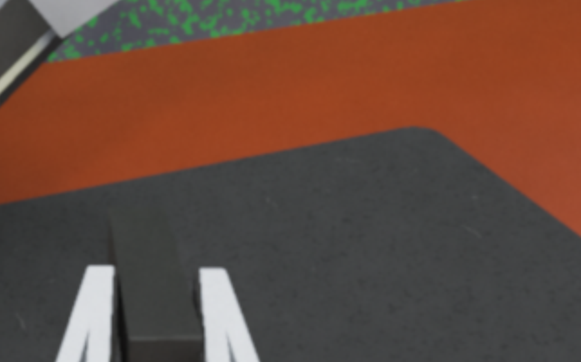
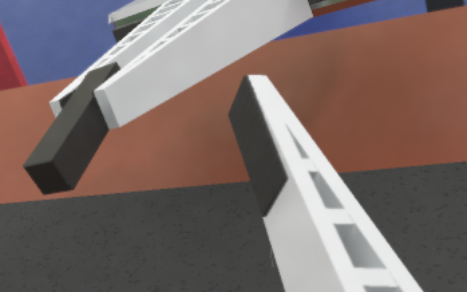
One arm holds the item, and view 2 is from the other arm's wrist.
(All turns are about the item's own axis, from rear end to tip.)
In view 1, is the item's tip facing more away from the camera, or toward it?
Away
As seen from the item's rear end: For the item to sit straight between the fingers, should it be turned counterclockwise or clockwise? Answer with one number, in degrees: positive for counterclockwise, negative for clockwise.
0
